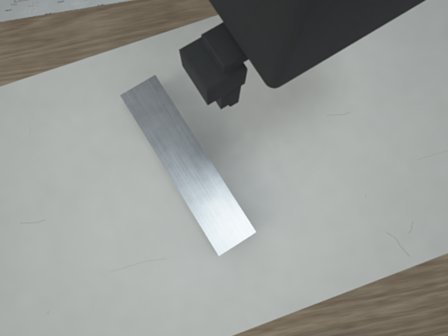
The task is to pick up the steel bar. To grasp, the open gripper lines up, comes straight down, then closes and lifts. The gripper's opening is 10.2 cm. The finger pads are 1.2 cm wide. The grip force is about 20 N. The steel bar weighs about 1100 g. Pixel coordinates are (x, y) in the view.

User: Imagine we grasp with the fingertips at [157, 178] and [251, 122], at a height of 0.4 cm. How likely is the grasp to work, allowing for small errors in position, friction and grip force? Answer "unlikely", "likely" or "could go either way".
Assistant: likely
